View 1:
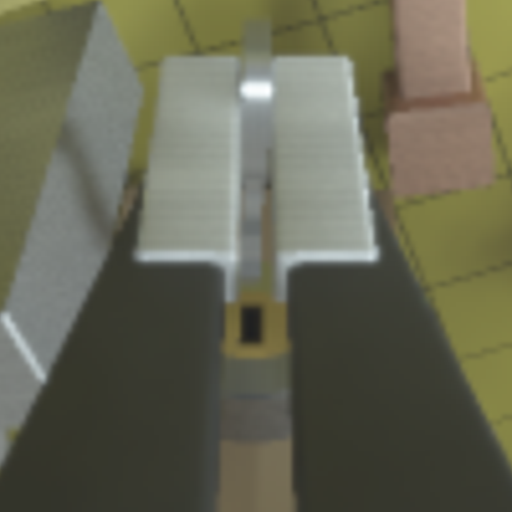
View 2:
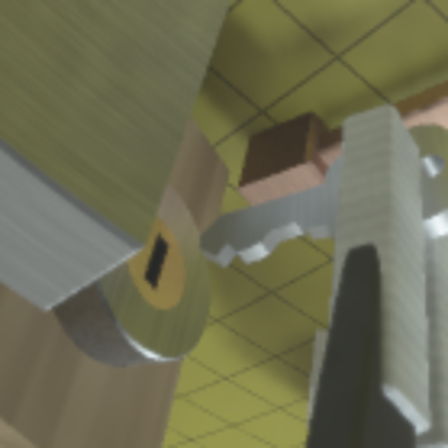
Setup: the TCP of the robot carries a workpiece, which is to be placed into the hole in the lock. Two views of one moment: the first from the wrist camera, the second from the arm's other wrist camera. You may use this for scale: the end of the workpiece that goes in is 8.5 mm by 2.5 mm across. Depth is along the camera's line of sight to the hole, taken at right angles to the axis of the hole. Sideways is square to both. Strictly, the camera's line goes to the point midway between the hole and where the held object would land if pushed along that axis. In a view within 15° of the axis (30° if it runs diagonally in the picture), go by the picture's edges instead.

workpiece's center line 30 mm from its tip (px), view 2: (405, 185)
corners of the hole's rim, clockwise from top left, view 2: (157, 231), (169, 245), (155, 291), (143, 277)
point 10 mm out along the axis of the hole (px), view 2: (215, 249)
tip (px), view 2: (204, 246)
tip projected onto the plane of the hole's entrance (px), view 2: (156, 256)
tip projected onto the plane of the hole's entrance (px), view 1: (249, 321)
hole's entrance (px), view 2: (156, 261)
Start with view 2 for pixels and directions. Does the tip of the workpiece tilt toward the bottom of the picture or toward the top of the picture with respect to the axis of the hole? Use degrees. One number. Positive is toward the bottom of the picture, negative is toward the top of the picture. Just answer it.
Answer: 2
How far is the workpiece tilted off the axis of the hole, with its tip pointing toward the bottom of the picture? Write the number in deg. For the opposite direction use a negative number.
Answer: 2
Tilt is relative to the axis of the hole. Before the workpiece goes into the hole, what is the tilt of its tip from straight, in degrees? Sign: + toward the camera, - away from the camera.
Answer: +5°
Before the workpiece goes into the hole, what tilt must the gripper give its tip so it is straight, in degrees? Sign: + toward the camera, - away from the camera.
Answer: -5°
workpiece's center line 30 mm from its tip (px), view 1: (256, 88)
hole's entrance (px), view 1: (251, 324)
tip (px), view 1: (249, 278)
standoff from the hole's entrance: 8 mm
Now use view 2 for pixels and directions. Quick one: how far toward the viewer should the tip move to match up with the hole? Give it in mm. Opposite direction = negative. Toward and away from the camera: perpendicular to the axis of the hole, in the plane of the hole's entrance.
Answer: 0
